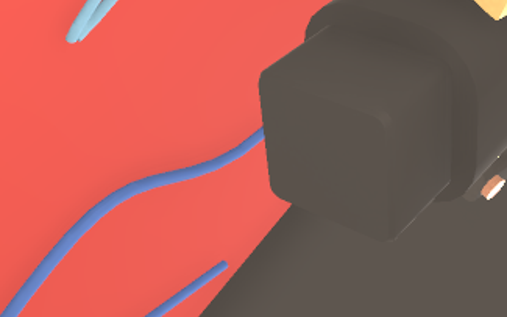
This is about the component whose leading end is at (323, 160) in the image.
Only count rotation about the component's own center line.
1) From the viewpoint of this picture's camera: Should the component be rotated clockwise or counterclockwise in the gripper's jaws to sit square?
clockwise
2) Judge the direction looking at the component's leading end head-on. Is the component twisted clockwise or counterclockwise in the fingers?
counterclockwise
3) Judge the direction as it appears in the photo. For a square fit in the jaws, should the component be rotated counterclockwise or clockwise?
clockwise
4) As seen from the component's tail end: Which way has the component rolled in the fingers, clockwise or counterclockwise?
clockwise
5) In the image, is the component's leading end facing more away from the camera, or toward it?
toward
